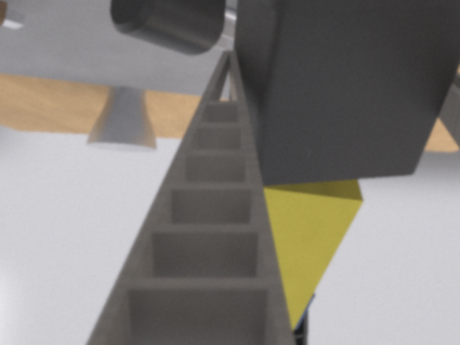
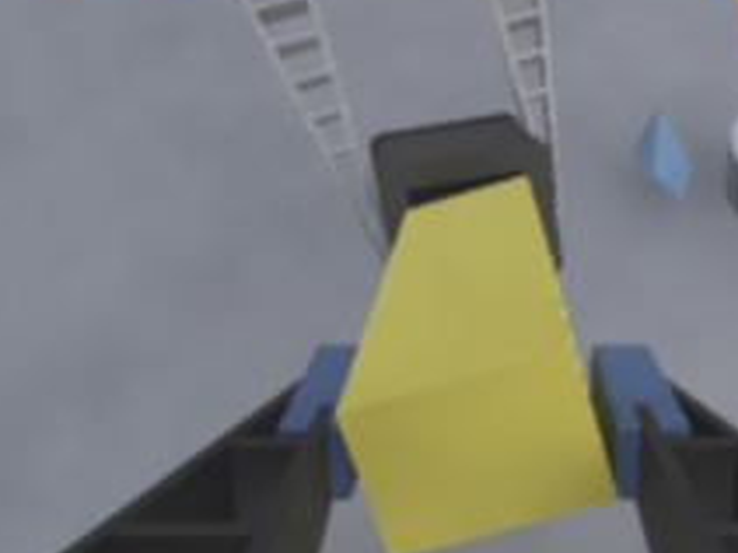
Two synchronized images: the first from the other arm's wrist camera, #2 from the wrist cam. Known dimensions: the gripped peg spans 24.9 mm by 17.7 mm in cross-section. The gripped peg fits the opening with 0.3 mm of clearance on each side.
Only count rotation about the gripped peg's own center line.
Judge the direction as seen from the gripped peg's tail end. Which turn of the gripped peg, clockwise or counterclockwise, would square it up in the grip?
Clockwise
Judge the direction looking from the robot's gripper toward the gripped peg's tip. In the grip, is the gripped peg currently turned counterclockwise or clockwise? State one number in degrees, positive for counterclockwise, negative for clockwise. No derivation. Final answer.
17
